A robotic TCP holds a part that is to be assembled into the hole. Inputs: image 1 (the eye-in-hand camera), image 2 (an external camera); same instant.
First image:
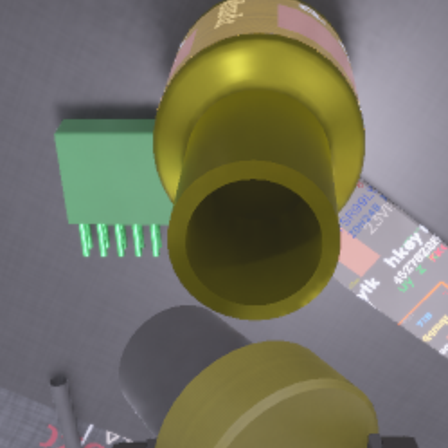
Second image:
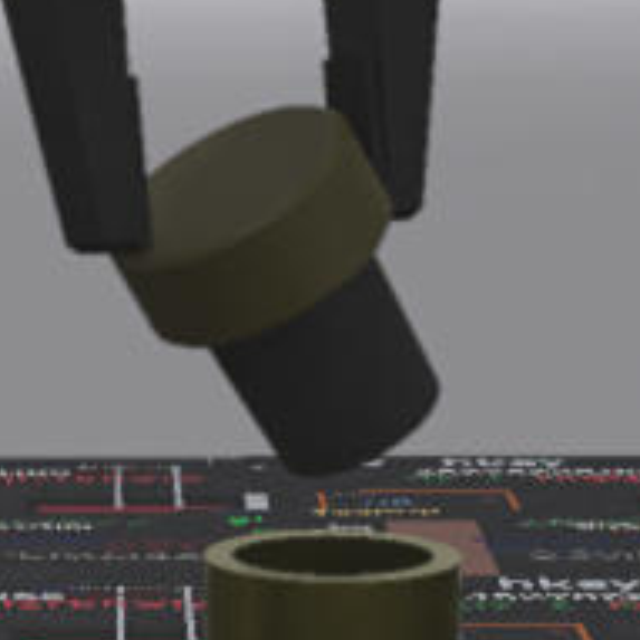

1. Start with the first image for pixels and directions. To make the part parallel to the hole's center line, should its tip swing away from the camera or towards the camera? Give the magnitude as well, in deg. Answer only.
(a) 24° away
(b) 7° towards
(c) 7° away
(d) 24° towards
b
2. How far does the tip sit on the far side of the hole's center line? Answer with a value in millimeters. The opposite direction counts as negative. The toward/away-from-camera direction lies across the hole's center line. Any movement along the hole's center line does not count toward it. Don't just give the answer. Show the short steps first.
The first image: tip at (175, 362), hole at (253, 245)
The second image: tip at (359, 421), hole at (332, 555)
Let g be the gap along the axis, d the offset away from the first image's camera, and s the offset to the right in the first image
s ≈ -11.4 mm
In the first image it looks 21.2 mm out along the axis: 0.45 g + 0.89 d + 0.08 s = 21.2
In the second image it looks 17.0 mm out along the axis: 0.98 g + 0.19 d - 0.08 s = 17.0
Solving: g = 12.9 mm, d = 18.3 mm
Final answer: 18.3
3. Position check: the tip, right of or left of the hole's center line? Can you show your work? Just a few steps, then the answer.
Tip at (175, 362), hole at (253, 245)
Gap along the axis ≈ 12.9 mm
Pushed straight in, it lands at (182, 323)
Its miss has a component of 61.4 px left
Scale that way ≈ 5.39 px/mm
Offset = 61.4 / 5.39 = 11.4 mm
Final answer: left
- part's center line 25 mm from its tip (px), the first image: (247, 434)
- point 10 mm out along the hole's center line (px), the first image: (252, 272)
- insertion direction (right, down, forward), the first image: [0.02, -0.62, 0.78]
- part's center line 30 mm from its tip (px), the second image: (252, 233)
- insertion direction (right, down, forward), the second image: [0.02, 0.98, 0.20]
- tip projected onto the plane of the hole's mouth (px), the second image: (358, 521)
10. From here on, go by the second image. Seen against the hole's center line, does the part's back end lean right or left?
left
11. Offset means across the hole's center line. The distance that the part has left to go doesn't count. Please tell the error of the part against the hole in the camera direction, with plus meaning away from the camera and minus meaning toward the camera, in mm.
+21.3 mm
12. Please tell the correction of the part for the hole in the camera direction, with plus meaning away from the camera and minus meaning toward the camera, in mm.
-21.3 mm
